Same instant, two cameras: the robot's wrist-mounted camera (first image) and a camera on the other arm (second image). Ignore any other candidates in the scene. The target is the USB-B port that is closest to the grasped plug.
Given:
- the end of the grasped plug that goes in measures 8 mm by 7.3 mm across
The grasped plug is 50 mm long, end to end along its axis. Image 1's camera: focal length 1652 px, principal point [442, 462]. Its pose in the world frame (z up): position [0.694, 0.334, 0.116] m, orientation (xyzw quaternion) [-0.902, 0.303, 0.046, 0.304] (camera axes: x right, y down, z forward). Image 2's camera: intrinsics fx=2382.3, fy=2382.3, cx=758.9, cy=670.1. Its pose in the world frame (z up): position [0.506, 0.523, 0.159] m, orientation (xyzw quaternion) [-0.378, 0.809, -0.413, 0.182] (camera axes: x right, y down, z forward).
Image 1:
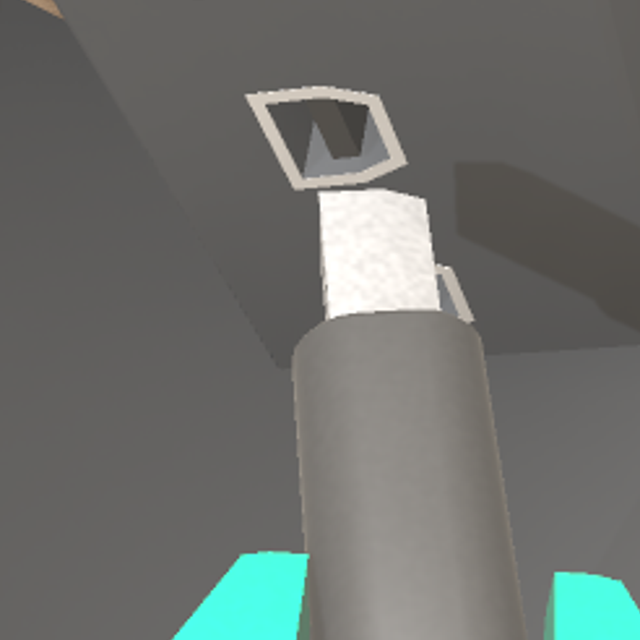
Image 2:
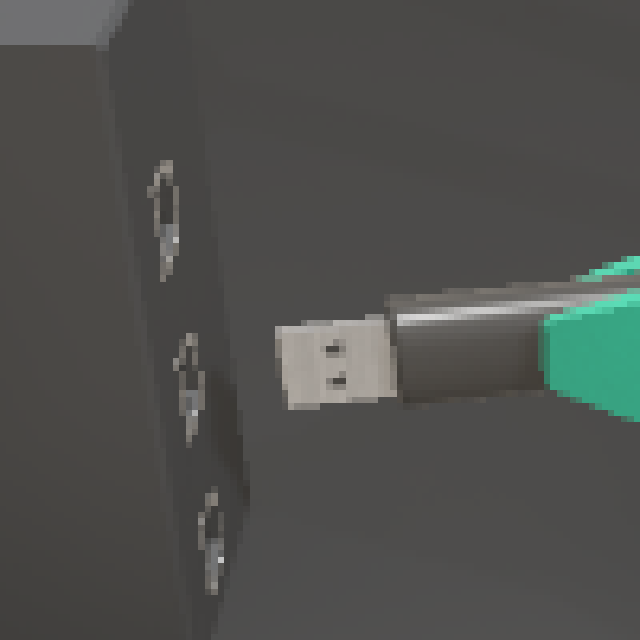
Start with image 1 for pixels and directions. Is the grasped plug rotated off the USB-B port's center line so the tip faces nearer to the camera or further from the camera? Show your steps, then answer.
If it were straight, the grasped plug would be seen about 52° from end-on
It's seen about 47° from end-on
Its tail end leans 52 - 47 = 5° nearer to the camera, so its tip points further from the camera
Final answer: further
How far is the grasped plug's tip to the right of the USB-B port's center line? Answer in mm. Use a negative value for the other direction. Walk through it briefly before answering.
Tip at [372, 227], USB-B port at [331, 137]
Gap along the axis ≈ 8.9 mm
Pushed straight in, it lands at [388, 132]
Its miss has a component of 55.1 px to the right
Scale that way ≈ 13.69 px/mm
Offset = 55.1 / 13.69 = 4.0 mm
Final answer: 4.0
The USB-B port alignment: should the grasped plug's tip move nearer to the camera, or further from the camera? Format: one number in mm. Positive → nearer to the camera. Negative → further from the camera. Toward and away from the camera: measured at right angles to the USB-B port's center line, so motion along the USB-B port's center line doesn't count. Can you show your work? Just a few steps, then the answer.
Image 1: tip at [372, 227], USB-B port at [331, 137]
Image 2: tip at [279, 365], USB-B port at [190, 383]
Let g be the gap along the axis, d the offset away from image 1's camera, and s the offset to the right in image 1
s ≈ 4.0 mm
In image 1 it looks 5.5 mm out along the axis: 0.75 g + 0.66 d - 0.01 s = 5.5
In image 2 it looks -2.0 mm across the axis (down is positive): 1.0 d - 0.08 s = -2.0
Solving: g = 8.9 mm, d = -1.7 mm
Final answer: -1.7
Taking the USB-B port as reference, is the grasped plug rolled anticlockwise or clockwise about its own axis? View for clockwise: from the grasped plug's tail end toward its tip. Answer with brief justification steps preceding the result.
Across its tip, its midline runs from [320, 230] to [423, 224]
Matched to the USB-B port, that would run from [322, 241] to [421, 213]
So it's rolled about 18° clockwise
Final answer: clockwise
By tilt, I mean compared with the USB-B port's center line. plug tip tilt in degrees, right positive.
-12
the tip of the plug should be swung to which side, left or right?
right
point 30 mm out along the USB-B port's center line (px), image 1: [263, 489]
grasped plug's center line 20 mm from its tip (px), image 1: [398, 461]
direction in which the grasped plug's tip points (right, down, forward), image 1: [-0.11, -0.82, 0.56]
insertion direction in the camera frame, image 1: [0.11, -0.85, 0.51]
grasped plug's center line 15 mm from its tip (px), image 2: [418, 350]
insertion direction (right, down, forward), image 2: [-1.00, 0.00, -0.03]
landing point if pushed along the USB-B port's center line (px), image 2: [197, 365]
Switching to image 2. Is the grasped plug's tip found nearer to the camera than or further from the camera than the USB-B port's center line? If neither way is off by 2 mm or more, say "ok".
further
